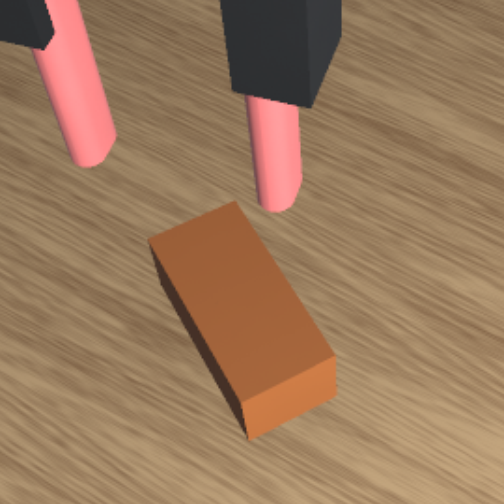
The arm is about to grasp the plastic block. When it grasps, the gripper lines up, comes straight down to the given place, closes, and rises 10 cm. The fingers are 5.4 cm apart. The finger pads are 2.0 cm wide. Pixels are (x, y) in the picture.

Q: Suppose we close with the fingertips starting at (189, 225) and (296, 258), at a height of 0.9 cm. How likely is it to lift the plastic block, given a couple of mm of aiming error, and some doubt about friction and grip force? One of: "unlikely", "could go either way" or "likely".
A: unlikely
